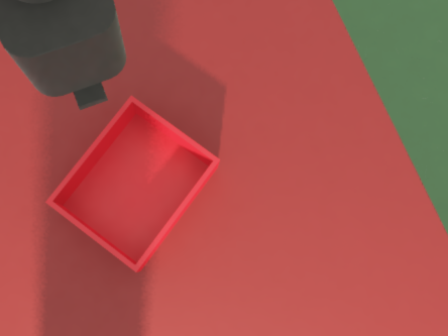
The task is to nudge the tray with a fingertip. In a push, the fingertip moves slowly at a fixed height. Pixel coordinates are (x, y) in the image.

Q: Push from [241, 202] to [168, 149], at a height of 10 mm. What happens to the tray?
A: It slides, and turns counterclockwise by about 30° (seen from above).
